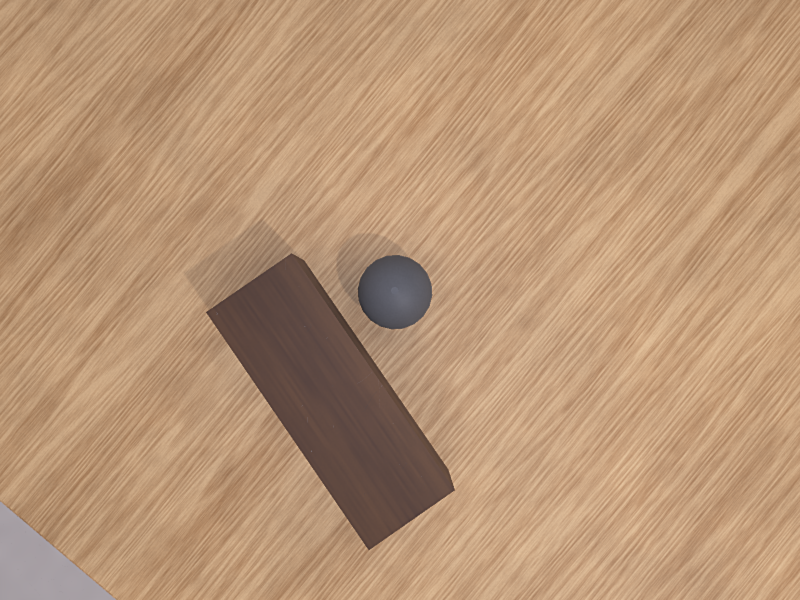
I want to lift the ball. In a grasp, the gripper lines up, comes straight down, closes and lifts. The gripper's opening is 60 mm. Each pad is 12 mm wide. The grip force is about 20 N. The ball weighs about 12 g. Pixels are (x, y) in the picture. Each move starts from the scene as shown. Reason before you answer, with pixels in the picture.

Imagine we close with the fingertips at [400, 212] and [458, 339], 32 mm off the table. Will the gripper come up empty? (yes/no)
Way in: clear.
Between the pads: nothing. They close 2 mm short of it.
Answer: yes

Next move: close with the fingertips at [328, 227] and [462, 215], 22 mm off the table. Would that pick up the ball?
Way in: clear.
Between the pads: nothing. They close 10 mm to the side of it.
Answer: No.
